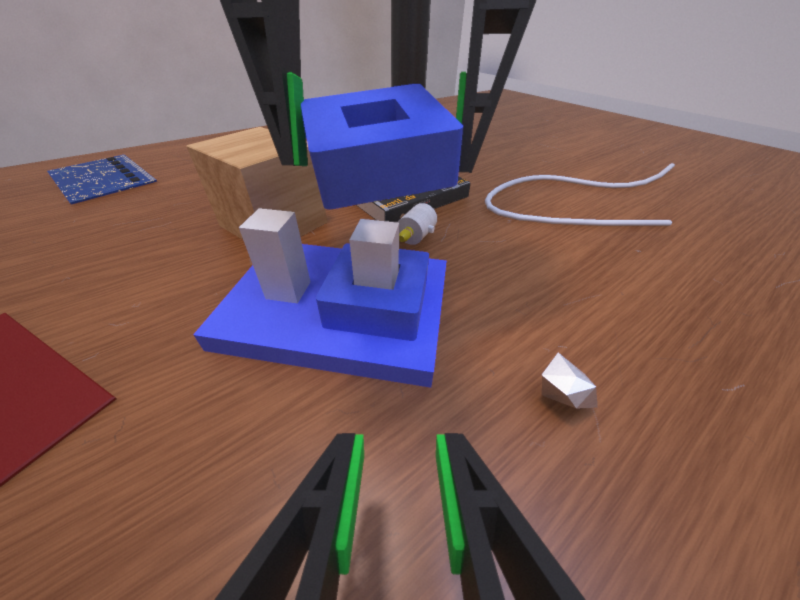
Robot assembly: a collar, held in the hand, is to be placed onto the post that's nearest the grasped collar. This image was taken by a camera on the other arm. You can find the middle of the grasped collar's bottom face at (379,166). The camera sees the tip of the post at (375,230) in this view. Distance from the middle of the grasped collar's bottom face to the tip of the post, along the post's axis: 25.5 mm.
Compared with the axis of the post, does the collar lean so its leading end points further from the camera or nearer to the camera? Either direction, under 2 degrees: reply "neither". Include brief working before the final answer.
Leading end at (379,166)
10 mm back along its center line: (376,137)
If it were straight, that would be at (378,136)
The difference has a component of 0.9 px nearer to the camera
At about 0.93 px/mm, that's 0.9 / 0.93 = 1.0 mm
Its top leans asin(1.0 / 10) = 6° that way, so its leading end points further from the camera
So: Further

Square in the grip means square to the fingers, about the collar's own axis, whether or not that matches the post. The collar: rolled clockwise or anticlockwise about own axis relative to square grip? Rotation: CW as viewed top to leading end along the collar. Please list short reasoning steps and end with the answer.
Across its leading end, its midline runs from (317,177) to (437,156)
Square in the fingers, that would run from (321,164) to (440,169)
So it's rolled about 25° anticlockwise
So: Anticlockwise

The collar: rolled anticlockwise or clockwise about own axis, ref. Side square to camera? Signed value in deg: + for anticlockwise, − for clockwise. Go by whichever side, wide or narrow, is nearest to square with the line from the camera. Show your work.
Across its leading end, its midline runs from (317,177) to (437,156)
Square to the camera, that would run from (317,172) to (439,161)
So it's rolled about 10° anticlockwise
So: 10

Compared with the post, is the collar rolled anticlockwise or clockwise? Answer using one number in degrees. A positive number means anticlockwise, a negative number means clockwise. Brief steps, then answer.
Across its leading end, its midline runs from (317,177) to (437,156)
Matched to the post, that would run from (321,164) to (440,169)
So it's rolled about 25° anticlockwise
So: 25

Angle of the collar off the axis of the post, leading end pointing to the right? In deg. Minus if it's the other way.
4

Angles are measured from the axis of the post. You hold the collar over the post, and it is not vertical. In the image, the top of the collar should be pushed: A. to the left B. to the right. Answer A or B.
B

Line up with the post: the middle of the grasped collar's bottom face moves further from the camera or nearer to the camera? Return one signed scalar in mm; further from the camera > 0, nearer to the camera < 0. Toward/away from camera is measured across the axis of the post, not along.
-1.0
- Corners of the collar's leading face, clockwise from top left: (312,150), (419,133), (459,186), (324,211)
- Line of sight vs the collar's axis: 64 degrees
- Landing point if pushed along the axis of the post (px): (380,229)
